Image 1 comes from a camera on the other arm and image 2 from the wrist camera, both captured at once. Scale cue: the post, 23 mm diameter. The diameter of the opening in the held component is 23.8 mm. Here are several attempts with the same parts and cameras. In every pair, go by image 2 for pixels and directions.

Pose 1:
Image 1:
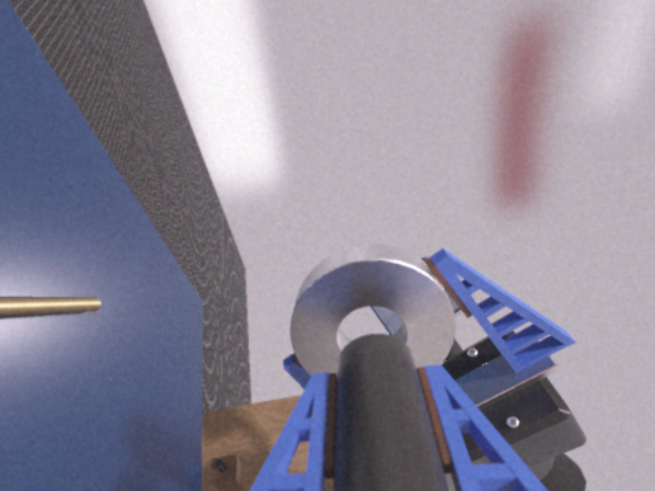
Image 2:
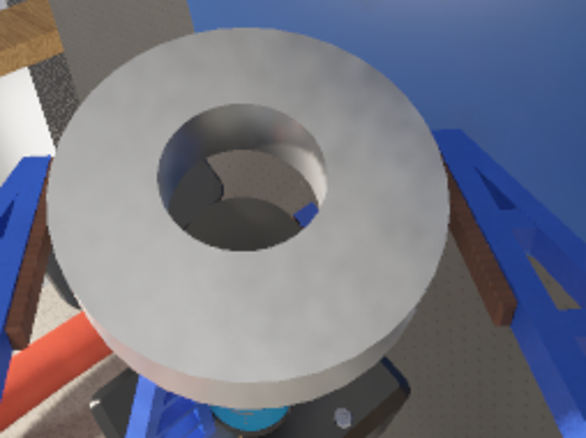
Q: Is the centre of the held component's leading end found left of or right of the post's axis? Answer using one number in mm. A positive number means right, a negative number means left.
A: 0
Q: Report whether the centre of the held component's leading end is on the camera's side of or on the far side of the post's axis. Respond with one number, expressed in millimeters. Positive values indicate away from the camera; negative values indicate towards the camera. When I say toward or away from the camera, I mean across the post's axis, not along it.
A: 0
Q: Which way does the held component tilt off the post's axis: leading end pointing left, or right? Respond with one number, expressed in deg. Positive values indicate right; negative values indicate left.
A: 0

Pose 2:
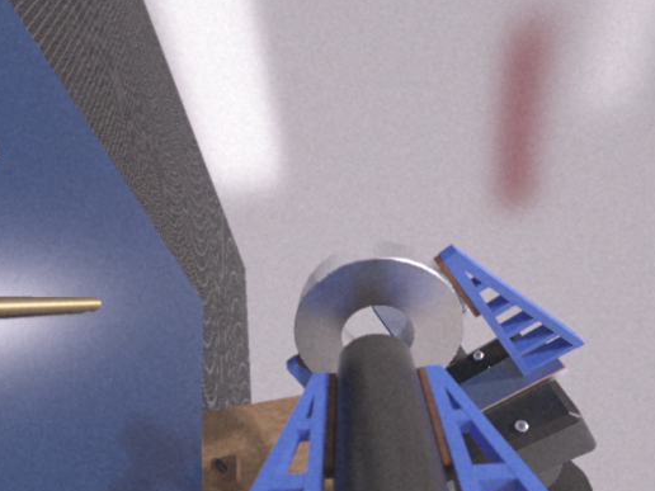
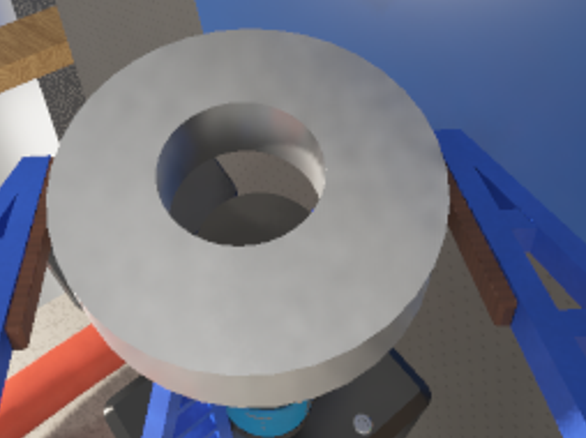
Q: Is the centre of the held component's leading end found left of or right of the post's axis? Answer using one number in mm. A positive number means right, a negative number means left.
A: -2
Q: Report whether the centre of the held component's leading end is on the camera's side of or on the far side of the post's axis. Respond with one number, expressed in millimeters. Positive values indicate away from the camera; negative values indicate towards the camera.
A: 0
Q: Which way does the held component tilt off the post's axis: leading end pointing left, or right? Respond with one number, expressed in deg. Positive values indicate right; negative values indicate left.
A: 2

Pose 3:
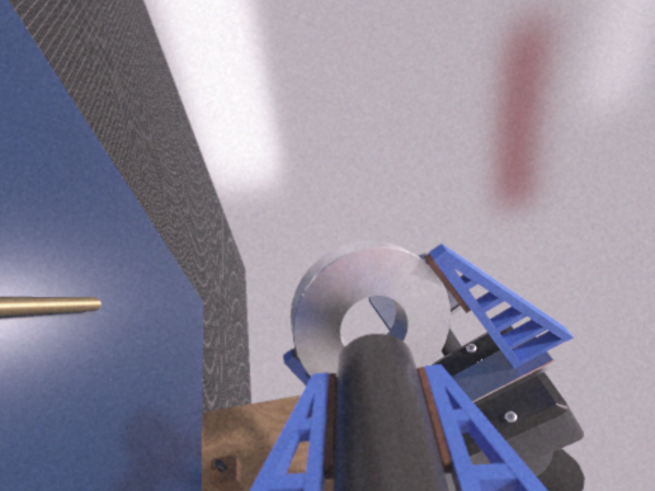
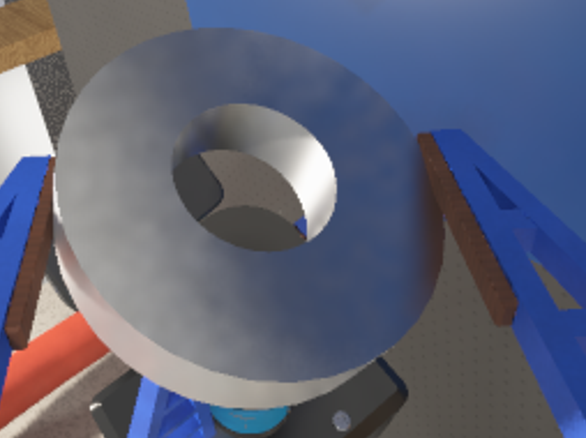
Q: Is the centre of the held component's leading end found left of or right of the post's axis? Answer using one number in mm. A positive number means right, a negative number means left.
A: -2
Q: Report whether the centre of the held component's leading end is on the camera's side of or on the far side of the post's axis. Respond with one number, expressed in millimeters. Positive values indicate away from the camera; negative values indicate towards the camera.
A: 1
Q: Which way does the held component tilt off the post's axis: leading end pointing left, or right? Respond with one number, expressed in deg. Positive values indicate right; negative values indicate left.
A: -15

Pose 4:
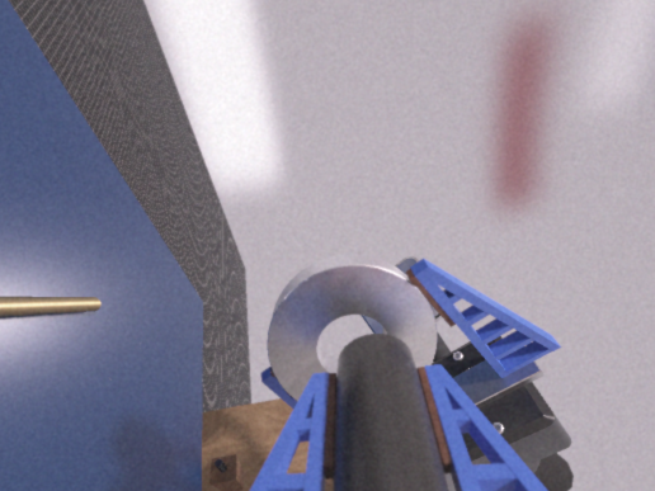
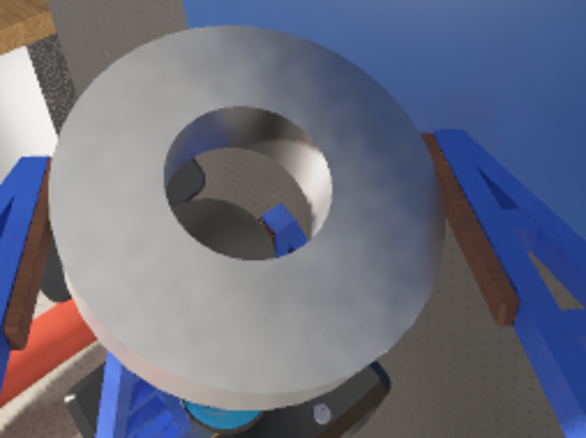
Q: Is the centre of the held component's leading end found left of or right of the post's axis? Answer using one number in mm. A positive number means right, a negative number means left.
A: 6
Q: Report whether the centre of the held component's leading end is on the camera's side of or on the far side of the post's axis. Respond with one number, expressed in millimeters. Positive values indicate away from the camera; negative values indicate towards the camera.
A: 3
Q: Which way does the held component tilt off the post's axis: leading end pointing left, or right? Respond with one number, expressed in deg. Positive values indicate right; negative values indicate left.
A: -8

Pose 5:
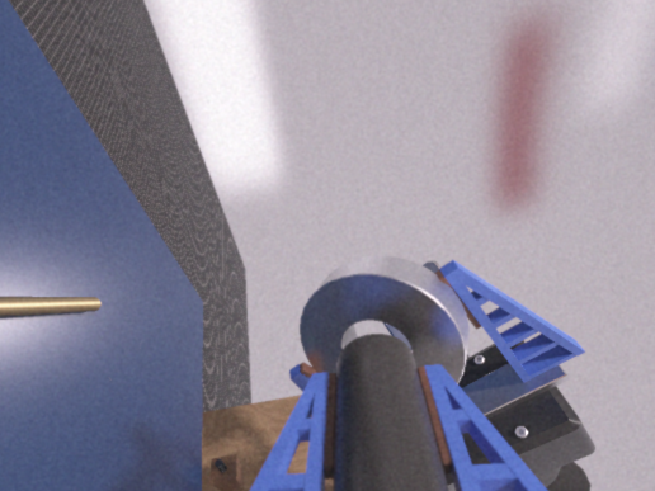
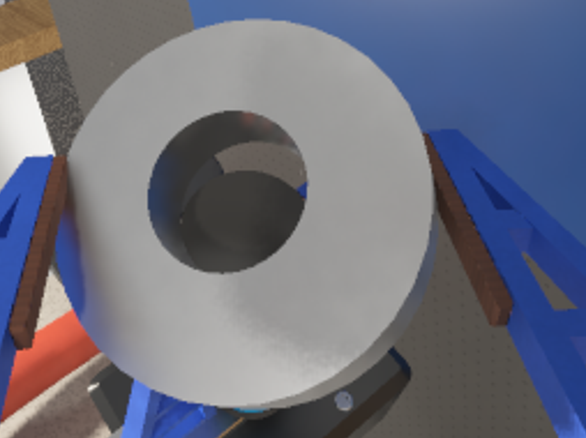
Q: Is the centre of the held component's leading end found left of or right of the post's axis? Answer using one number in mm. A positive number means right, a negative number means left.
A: 1
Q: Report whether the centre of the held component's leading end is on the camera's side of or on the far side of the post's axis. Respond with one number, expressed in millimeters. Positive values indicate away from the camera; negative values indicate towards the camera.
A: -2
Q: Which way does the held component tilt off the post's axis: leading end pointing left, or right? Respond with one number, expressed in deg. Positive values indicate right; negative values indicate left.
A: 16
